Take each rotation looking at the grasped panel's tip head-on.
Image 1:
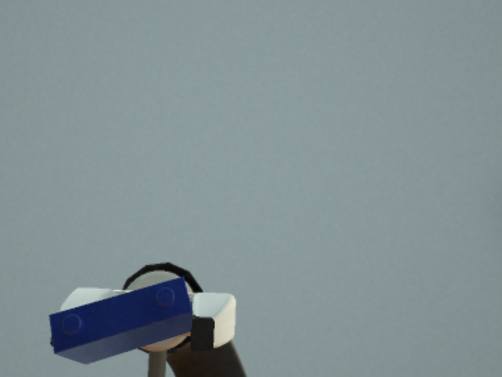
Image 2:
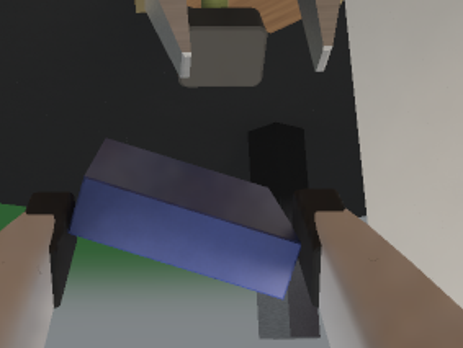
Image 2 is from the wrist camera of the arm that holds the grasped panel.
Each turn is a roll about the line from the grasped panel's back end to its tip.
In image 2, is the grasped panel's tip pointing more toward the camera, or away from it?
Away

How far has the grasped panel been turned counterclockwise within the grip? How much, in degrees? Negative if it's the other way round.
18
